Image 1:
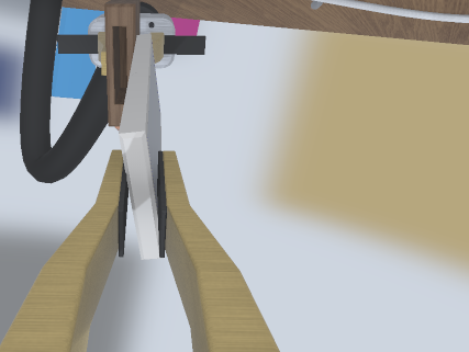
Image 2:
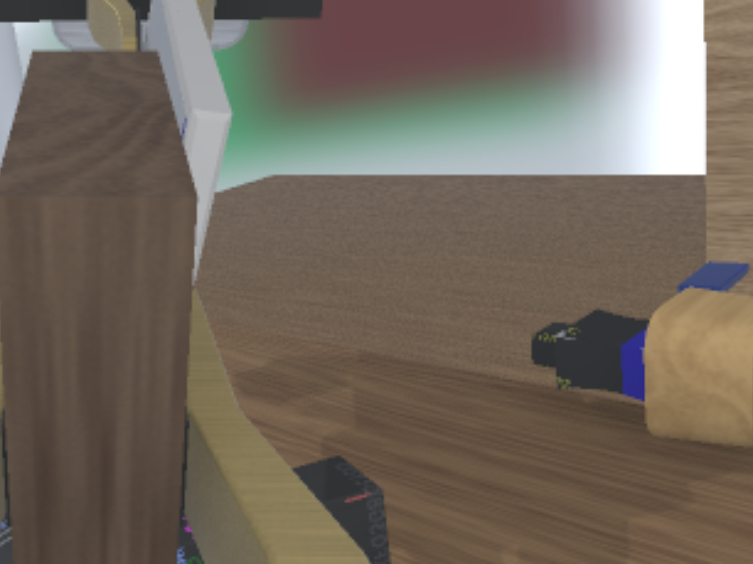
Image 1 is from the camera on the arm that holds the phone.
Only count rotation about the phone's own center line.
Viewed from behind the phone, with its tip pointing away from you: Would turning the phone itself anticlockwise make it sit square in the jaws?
no
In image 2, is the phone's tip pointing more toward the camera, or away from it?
toward
